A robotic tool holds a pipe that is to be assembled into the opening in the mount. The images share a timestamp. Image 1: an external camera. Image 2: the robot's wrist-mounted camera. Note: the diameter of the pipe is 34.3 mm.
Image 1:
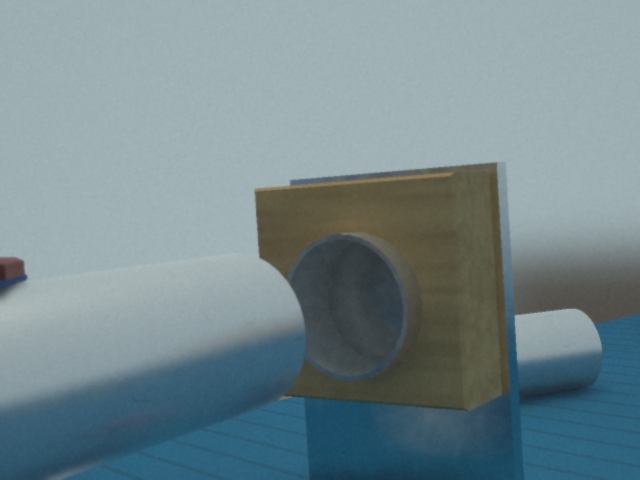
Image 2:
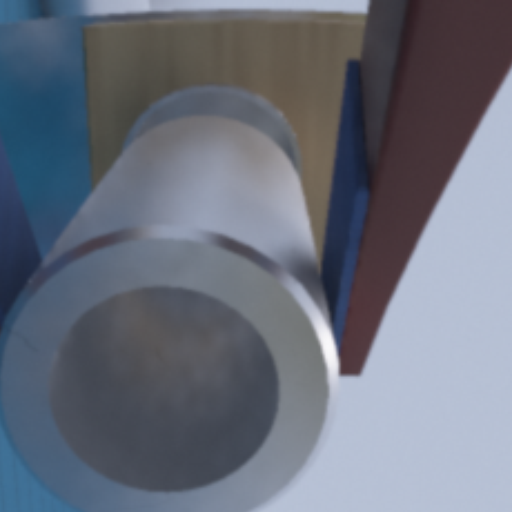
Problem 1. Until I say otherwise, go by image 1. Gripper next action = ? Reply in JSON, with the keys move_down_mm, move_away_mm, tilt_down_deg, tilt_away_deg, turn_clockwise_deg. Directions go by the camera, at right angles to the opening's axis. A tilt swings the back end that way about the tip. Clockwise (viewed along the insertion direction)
{"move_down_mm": 0.1, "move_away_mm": -0.1, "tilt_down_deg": 0, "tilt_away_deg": 0, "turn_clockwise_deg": 0}
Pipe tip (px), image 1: [242, 330]
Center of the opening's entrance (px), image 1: [343, 307]
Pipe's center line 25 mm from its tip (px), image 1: [161, 350]
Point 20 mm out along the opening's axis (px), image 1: [297, 318]
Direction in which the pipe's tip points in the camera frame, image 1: [0.57, -0.07, 0.82]
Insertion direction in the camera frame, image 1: [0.57, -0.07, 0.82]
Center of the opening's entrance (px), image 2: [210, 170]
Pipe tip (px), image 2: [203, 208]
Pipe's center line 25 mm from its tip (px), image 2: [195, 242]
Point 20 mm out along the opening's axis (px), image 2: [207, 187]
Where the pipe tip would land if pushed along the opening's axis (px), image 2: [211, 169]
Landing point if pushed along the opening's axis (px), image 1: [342, 307]
